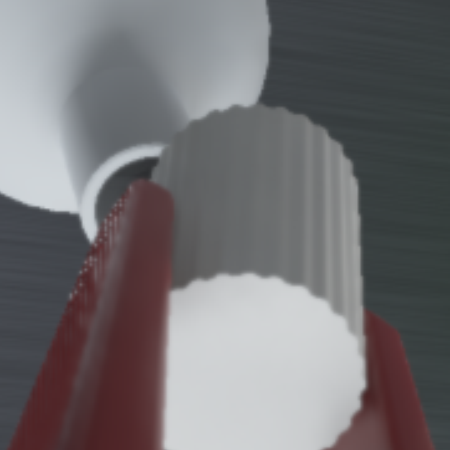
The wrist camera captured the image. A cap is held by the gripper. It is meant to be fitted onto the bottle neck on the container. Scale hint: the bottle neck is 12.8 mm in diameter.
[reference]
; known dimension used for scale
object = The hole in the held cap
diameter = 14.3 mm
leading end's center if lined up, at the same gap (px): (158, 227)
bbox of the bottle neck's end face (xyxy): [81, 144, 219, 267]
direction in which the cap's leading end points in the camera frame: [0.06, -0.48, 0.87]
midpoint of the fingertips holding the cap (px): (250, 274)
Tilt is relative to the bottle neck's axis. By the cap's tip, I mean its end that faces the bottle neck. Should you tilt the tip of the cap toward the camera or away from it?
toward
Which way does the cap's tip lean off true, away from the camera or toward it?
Away
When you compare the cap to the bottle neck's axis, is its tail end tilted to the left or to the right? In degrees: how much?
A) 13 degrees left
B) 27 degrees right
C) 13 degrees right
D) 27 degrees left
A
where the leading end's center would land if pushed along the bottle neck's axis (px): (244, 176)
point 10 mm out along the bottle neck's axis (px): (171, 264)
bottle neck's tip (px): (151, 207)
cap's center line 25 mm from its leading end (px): (244, 352)
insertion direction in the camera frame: [-0.19, -0.49, 0.85]
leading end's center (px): (253, 196)
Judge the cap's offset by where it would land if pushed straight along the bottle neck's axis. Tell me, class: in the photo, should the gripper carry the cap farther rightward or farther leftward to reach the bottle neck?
It should carry it farther leftward.
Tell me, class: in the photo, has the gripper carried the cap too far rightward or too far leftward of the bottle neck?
It has carried it too far rightward.
